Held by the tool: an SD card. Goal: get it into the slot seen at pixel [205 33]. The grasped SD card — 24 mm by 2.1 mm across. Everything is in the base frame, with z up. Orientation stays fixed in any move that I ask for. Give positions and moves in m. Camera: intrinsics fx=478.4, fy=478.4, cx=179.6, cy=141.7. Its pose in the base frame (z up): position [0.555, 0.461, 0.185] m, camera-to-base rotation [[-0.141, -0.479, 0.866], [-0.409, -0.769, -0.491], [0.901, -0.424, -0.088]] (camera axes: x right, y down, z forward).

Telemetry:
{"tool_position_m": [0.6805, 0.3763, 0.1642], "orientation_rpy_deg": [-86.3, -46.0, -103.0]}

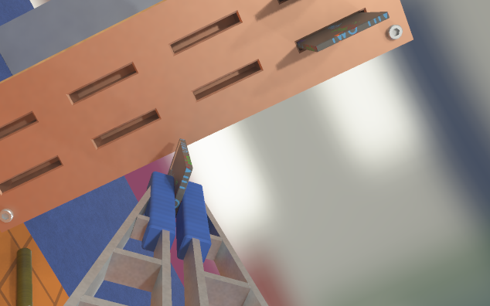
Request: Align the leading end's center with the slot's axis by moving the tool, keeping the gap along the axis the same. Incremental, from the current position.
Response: [0.0103, 0.0359, 0.0310]

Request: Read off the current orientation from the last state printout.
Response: [-86.3, -46.0, -103.0]

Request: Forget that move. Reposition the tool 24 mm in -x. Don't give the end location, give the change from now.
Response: [-0.0240, 0.0000, 0.0000]
